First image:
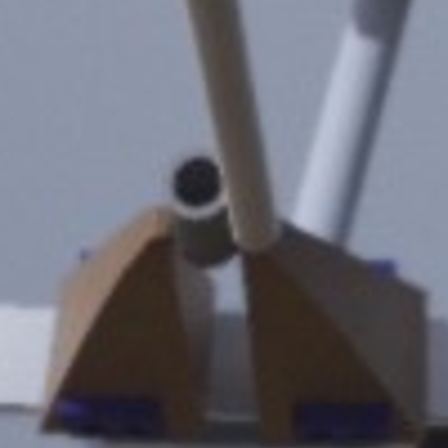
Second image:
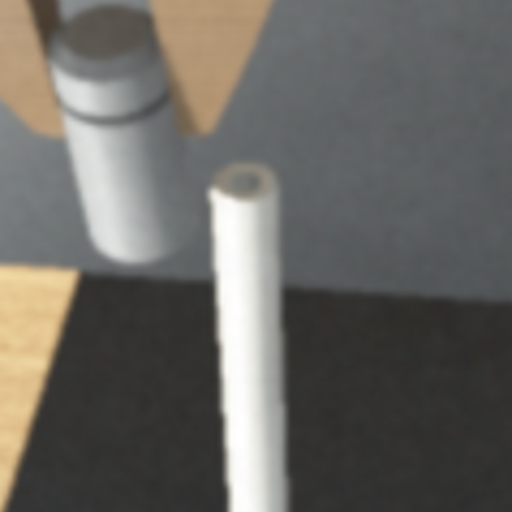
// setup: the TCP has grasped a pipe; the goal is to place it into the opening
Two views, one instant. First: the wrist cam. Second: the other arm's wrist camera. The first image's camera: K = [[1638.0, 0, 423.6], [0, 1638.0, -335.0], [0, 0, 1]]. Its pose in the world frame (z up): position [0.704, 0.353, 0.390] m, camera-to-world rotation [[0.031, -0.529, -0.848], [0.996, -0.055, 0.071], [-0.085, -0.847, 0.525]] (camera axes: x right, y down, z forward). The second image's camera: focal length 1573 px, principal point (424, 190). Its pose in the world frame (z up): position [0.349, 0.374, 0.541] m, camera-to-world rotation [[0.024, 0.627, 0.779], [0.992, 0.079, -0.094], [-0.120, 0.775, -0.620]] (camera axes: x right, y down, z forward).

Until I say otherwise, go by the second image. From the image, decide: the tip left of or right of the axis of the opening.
right
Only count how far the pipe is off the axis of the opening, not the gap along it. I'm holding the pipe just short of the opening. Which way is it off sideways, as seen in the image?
Right.
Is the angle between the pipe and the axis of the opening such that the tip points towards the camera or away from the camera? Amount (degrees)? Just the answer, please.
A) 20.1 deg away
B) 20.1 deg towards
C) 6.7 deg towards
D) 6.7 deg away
D
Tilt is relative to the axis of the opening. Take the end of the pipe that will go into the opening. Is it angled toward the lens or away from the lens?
Away from the lens
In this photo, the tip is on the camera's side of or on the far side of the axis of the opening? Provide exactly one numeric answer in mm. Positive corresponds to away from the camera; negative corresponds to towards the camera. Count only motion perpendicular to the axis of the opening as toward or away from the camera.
+5
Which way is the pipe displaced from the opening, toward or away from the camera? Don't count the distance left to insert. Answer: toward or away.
away
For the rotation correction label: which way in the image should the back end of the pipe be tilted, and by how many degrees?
Right, 4.3°
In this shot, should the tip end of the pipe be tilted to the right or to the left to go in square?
It should be tilted to the left.
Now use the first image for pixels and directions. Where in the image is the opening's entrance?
(197, 182)
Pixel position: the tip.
(256, 230)
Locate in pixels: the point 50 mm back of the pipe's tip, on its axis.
(216, 30)
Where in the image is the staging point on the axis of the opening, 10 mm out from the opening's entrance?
(191, 155)
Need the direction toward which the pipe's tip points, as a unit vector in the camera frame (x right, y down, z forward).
[0.02, 0.71, 0.71]
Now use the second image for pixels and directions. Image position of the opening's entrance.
(144, 222)
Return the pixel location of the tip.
(244, 182)
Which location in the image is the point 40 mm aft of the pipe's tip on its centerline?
(257, 453)
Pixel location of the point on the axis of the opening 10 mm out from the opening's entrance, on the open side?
(158, 290)
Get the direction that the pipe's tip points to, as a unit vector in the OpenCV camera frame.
[0.04, -0.78, -0.62]
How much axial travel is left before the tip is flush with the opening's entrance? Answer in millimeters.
2 mm
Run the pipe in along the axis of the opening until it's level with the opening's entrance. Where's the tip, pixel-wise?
(243, 171)
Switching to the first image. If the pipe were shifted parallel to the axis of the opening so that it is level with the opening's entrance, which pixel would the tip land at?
(257, 233)
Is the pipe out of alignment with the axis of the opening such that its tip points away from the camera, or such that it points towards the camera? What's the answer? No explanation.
towards
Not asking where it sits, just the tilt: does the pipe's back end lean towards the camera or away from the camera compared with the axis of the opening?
away
